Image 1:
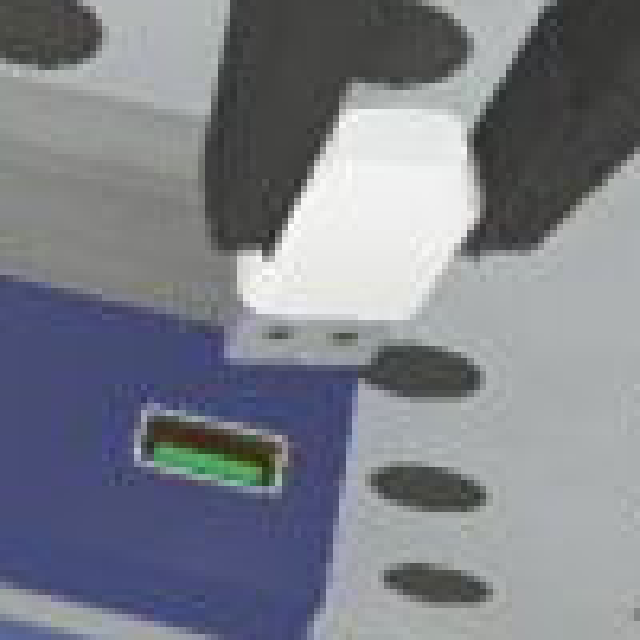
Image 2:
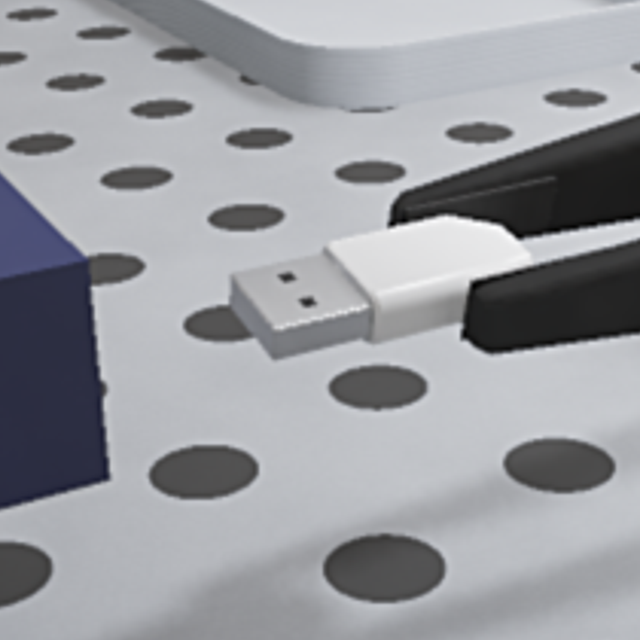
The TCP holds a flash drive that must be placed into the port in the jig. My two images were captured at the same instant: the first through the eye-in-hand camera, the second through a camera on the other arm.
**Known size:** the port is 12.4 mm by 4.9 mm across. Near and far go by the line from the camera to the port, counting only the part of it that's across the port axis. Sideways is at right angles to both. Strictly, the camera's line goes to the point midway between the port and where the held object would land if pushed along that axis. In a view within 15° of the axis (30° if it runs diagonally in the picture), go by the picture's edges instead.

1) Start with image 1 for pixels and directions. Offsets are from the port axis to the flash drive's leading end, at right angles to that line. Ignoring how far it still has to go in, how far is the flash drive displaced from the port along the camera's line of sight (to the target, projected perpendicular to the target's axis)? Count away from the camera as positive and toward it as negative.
+3 mm

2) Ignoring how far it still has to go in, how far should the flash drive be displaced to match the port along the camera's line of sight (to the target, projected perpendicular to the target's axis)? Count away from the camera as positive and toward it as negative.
-3 mm

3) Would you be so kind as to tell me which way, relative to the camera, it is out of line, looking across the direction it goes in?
Away from the camera

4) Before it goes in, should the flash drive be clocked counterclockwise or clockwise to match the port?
clockwise

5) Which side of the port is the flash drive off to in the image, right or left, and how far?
Right, 2 mm
